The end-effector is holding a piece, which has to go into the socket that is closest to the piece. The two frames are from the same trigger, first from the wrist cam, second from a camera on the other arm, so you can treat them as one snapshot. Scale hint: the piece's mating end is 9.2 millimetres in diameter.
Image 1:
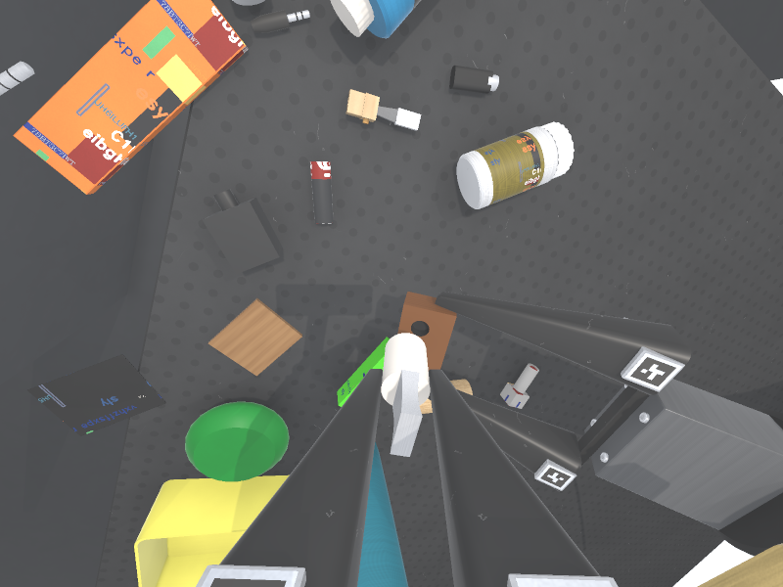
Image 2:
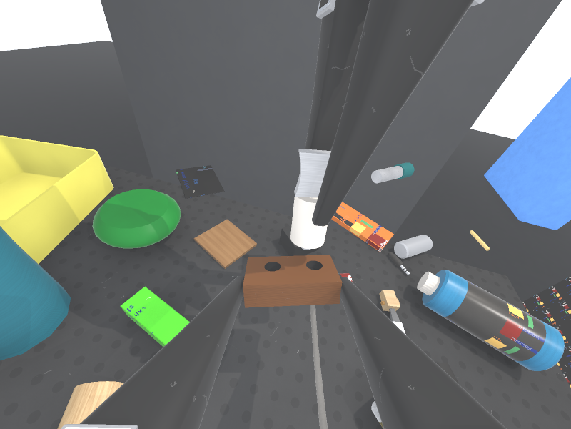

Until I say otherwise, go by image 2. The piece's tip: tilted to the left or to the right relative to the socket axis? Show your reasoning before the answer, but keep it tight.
Tip at (306, 246)
50 mm back along its center line: (317, 171)
If it were straight, that would be at (309, 168)
The difference has a component of 7.9 px to the right
At about 1.83 px/mm, that's 7.9 / 1.83 = 4.3 mm
Its tail end leans asin(4.3 / 50) = 5° that way, so its tip points to the left
Final answer: left
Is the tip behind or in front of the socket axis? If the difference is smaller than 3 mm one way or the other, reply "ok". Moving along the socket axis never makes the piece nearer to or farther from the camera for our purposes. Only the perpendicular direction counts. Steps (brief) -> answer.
Image 2: tip at (306, 246), socket at (314, 265)
Image 1: tip at (405, 343), socket at (420, 328)
Let g be the gap along the axis, d the offset away from image 2's camera, and s the offset to the right in image 2
s ≈ -5.8 mm
In image 2 it looks 11.4 mm out along the axis: 0.83 g + 0.56 d + 0.01 s = 11.4
In image 1 it looks -6.2 mm across the axis (right is positive): -0.97 d + 0.23 s = -6.2
Solving: g = 10.4 mm, d = 5.0 mm
Final answer: behind
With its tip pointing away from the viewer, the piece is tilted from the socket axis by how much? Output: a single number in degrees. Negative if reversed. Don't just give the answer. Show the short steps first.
If it were straight, the piece would be seen about 61° from end-on
It's seen about 54° from end-on
Its tail end leans 61 - 54 = 7° toward the viewer, so its tip points away from the viewer
Final answer: 7
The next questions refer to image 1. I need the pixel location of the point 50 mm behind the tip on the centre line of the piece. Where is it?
(405, 414)
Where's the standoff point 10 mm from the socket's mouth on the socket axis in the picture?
(418, 338)
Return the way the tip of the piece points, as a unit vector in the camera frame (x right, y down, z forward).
[0.03, -0.44, 0.90]
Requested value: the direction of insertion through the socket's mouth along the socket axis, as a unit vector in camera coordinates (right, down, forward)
[0.17, -0.47, 0.87]
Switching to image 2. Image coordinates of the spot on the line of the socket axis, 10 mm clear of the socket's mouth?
(315, 251)
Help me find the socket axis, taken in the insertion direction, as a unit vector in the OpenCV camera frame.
[-0.01, 0.92, 0.38]
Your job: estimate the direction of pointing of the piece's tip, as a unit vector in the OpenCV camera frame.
[-0.08, 0.86, 0.50]
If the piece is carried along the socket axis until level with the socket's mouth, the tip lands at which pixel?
(305, 260)
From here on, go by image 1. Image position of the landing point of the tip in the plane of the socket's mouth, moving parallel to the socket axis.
(408, 333)
